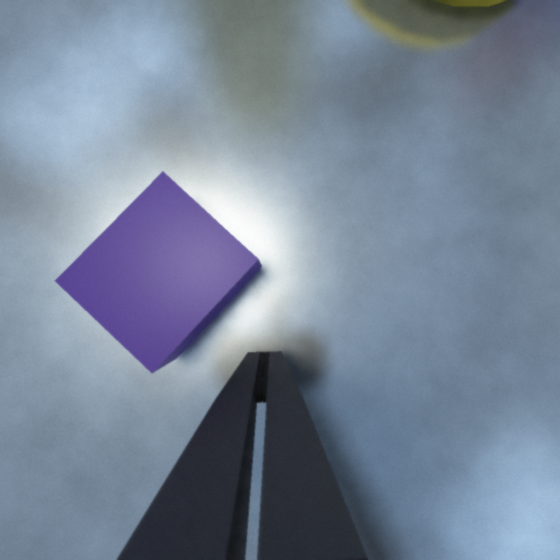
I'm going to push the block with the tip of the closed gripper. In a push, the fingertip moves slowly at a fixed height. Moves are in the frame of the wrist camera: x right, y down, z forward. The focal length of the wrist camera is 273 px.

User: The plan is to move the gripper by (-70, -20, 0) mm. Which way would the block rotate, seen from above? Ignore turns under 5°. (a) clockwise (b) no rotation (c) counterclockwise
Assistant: a

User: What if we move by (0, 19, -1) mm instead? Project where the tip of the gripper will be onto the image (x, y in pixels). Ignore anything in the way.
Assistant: (264, 389)

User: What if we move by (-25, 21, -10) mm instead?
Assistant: (214, 401)
